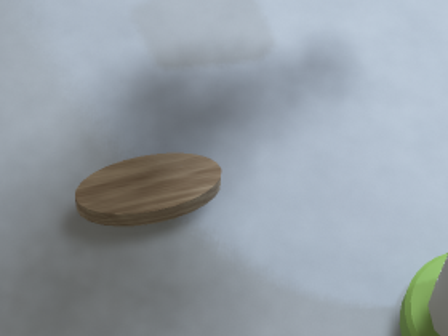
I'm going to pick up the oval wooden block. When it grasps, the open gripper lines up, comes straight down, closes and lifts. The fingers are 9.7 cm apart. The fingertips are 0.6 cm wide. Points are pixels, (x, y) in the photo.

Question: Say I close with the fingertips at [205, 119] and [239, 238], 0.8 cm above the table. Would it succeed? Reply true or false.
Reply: false
